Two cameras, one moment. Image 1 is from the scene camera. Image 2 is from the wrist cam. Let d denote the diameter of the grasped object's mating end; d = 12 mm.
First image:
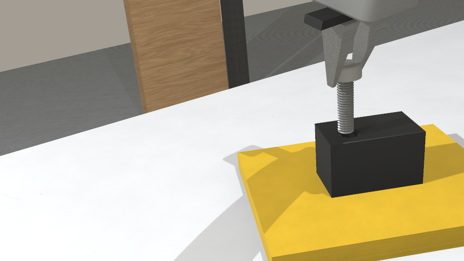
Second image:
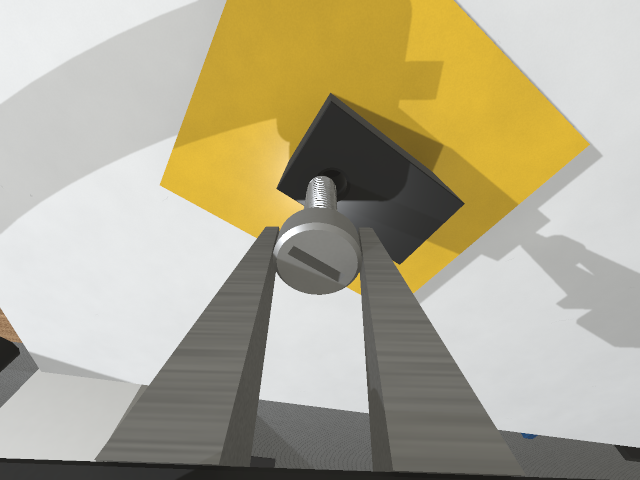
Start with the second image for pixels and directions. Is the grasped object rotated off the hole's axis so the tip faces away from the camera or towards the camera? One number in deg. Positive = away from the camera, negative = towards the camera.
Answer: 0

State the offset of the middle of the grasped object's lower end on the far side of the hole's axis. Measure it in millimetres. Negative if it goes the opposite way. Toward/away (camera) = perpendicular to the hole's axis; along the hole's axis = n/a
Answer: 0.1
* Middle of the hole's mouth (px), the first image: (349, 133)
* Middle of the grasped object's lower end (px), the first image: (345, 130)
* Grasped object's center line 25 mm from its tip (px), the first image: (345, 99)
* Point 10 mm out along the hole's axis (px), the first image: (349, 120)
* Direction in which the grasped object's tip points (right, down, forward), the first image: [0.10, 0.91, 0.41]
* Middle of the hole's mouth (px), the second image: (331, 185)
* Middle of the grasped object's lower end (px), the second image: (321, 189)
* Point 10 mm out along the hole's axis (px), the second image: (332, 195)
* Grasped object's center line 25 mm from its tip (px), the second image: (320, 216)
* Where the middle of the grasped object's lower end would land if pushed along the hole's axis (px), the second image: (322, 185)
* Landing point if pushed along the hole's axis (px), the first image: (345, 135)

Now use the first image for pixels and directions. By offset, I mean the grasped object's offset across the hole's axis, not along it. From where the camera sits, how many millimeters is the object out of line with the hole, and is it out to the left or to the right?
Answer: 2.5 mm, to the left

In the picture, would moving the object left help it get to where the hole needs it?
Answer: No
